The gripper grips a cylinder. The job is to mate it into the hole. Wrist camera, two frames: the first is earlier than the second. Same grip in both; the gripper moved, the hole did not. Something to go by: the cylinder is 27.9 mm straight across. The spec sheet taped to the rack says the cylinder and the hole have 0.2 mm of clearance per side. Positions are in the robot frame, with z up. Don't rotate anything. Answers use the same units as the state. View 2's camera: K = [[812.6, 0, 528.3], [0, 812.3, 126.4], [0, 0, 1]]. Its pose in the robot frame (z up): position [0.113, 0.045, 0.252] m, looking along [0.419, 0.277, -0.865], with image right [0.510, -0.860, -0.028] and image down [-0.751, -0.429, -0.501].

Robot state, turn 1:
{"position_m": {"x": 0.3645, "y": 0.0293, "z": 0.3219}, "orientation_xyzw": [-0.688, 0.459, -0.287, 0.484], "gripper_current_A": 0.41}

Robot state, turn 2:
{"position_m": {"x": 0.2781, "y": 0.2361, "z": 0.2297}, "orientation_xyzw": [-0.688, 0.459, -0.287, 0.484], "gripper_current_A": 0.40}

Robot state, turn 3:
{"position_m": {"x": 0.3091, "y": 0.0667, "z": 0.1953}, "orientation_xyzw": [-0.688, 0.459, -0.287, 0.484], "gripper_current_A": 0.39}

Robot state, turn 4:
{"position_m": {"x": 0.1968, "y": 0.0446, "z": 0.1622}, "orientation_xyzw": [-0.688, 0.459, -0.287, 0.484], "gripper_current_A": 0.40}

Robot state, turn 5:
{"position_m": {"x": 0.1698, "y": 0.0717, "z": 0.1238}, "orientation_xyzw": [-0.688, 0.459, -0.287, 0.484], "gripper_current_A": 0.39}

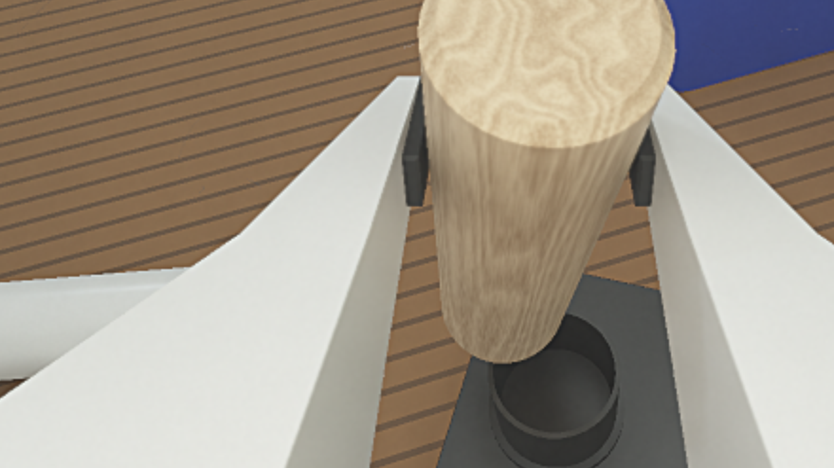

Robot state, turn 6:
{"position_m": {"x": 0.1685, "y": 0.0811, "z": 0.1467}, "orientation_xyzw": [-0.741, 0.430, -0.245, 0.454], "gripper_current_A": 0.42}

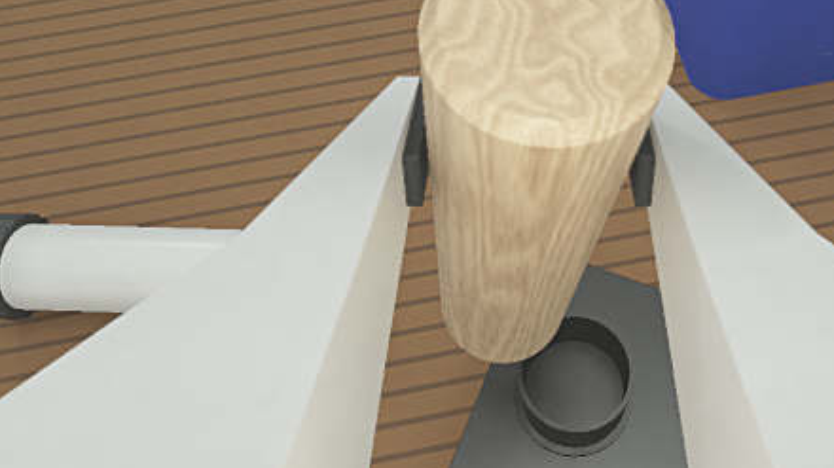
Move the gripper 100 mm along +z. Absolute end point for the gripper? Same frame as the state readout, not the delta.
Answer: {"x": 0.1685, "y": 0.0811, "z": 0.2467}
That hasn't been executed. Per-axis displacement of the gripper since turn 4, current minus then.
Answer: {"x": -0.0283, "y": 0.0365, "z": -0.0155}
